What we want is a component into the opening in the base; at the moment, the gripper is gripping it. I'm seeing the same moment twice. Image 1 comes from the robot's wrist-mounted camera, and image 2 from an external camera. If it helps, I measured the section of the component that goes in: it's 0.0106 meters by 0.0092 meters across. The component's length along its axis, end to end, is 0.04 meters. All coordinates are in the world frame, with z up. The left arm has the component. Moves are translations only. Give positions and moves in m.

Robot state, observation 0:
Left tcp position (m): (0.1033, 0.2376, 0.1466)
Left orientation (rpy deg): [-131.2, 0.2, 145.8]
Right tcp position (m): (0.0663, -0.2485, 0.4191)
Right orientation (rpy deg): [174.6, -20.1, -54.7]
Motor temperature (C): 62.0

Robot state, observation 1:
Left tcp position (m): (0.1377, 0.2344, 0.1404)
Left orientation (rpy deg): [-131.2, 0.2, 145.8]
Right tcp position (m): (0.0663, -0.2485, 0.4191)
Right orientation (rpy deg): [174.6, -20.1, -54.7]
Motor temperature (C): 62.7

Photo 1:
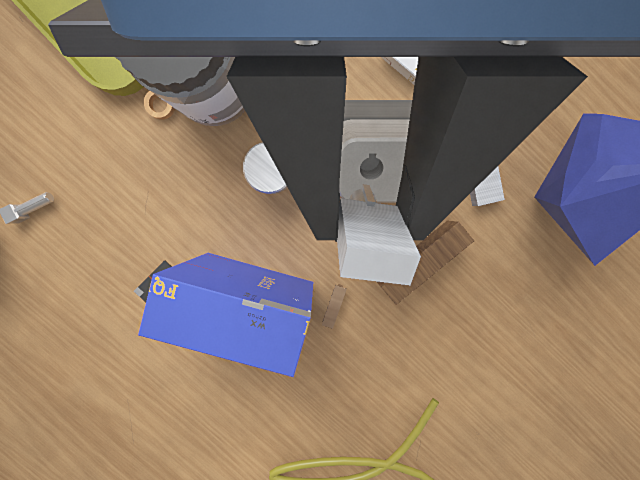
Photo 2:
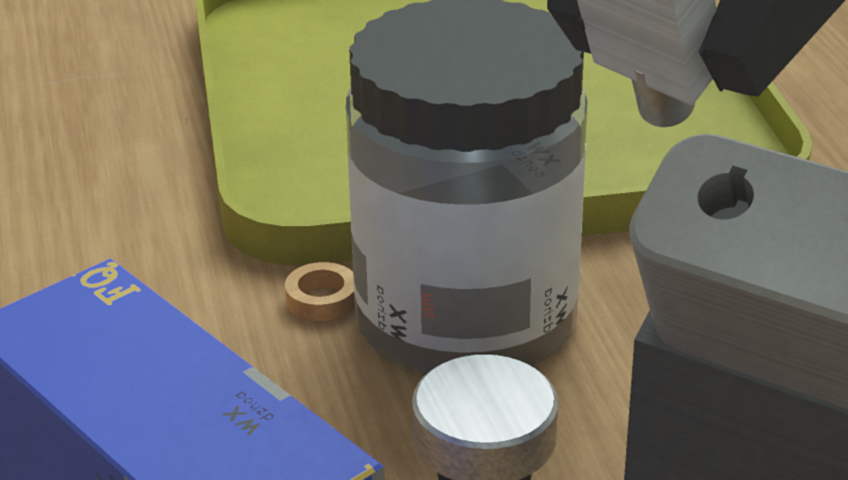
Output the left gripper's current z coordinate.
0.1404 m
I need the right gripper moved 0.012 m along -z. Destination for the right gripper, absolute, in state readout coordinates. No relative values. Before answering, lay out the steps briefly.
Now at (0.0663, -0.2485, 0.4191)
Move by (0.0000, 0.0000, -0.0120)
x: 0.0663 + 0.0000 = 0.0663
y: -0.2485 + 0.0000 = -0.2485
z: 0.4191 - 0.0120 = 0.4071
So: (0.0663, -0.2485, 0.4071)
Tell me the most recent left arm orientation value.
[-131.2, 0.2, 145.8]
